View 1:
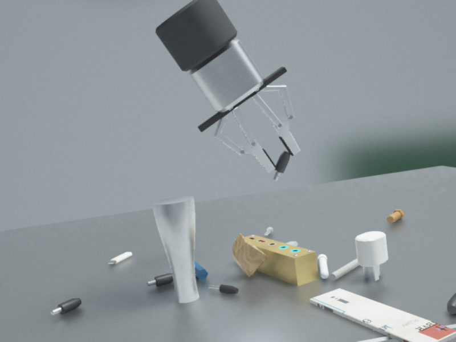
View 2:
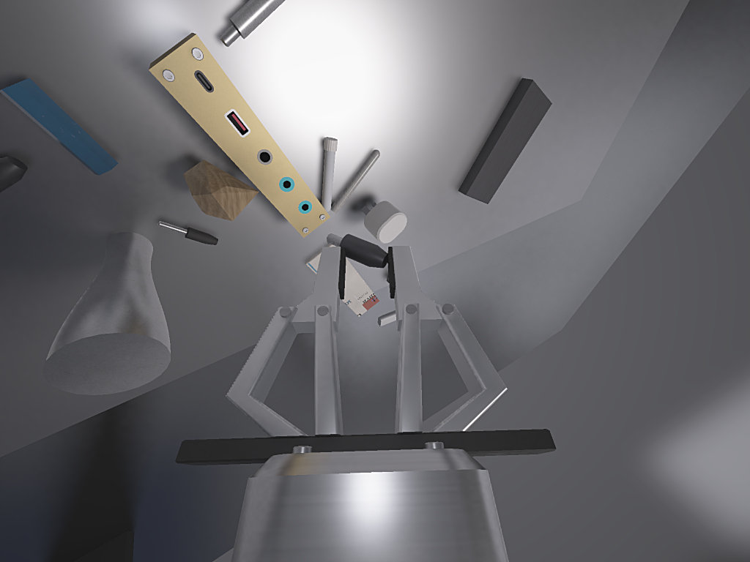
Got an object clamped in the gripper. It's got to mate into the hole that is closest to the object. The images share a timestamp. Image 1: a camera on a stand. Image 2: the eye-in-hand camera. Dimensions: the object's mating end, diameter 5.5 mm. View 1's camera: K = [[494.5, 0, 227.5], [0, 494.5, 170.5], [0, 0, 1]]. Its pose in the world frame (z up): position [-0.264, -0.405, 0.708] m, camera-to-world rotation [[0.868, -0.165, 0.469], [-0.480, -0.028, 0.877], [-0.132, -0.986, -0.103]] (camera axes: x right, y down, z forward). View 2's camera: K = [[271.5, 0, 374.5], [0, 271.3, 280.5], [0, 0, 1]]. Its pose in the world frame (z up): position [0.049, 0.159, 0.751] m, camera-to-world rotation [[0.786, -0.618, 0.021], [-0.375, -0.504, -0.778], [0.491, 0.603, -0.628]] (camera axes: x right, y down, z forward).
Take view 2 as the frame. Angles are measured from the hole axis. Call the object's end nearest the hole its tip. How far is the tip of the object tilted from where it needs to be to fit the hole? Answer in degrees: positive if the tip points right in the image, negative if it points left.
-30.5°
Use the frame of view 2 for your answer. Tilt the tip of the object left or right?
Right
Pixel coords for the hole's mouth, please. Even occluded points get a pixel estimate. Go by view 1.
(283, 247)
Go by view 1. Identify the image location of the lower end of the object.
(274, 180)
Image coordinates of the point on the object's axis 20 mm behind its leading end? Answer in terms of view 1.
(281, 164)
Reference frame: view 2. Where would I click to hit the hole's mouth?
(286, 184)
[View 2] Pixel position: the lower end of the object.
(328, 237)
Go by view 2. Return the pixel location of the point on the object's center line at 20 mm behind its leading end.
(359, 250)
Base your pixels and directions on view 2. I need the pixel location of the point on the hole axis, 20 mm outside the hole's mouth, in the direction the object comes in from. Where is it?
(295, 195)
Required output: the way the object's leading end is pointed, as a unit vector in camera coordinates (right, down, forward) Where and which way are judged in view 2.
[-0.86, -0.39, 0.32]
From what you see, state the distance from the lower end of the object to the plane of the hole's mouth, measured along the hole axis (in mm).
79.2
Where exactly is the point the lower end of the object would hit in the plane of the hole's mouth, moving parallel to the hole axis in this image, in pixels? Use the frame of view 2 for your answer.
(286, 182)
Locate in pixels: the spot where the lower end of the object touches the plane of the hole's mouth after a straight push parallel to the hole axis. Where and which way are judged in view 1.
(283, 247)
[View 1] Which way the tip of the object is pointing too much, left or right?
It points too much to the left.
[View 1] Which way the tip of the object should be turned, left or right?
It should be turned to the right.
